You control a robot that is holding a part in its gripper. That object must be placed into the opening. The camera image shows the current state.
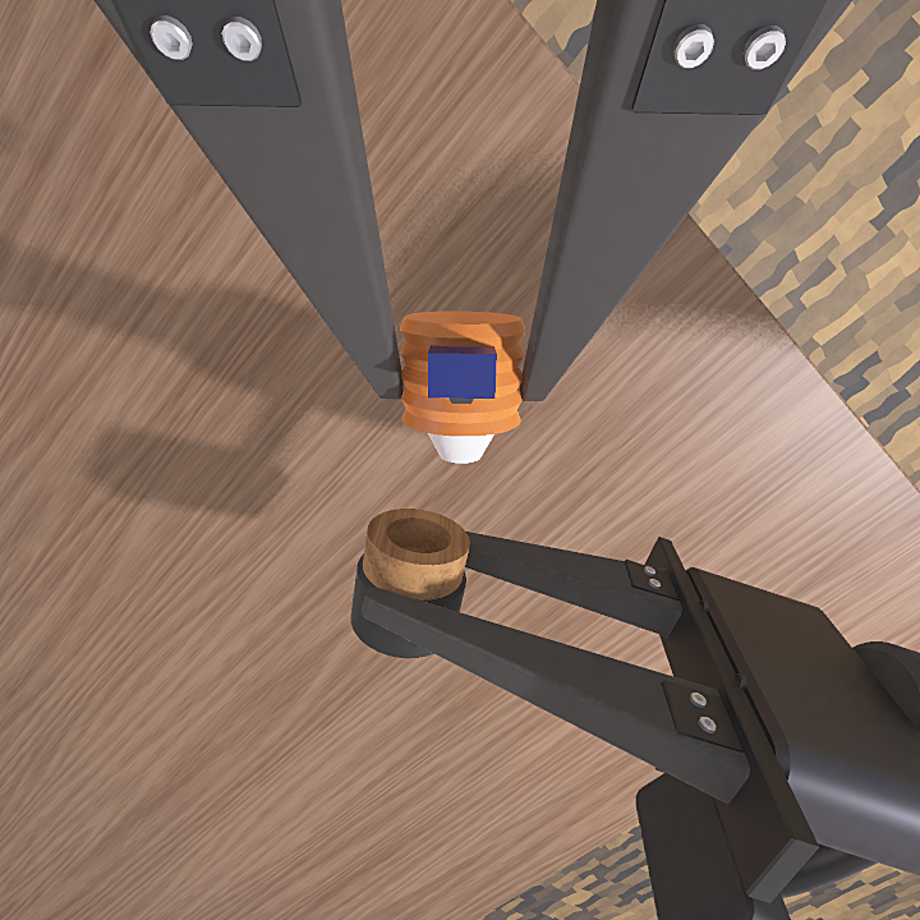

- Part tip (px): (460,455)
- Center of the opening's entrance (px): (419,534)
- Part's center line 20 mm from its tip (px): (461,386)
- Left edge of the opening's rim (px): (387,528)
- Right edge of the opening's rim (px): (451,540)
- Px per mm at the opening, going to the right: 3.3
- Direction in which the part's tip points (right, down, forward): [-0.02, 0.94, 0.35]
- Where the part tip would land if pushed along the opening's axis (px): (443,539)
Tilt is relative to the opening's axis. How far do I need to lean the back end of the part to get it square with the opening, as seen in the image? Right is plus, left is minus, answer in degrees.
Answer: 10°
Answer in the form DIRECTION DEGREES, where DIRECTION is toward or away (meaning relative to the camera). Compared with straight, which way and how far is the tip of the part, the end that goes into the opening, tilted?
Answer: toward 2
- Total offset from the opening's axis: 7.5 mm
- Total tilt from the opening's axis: 10°
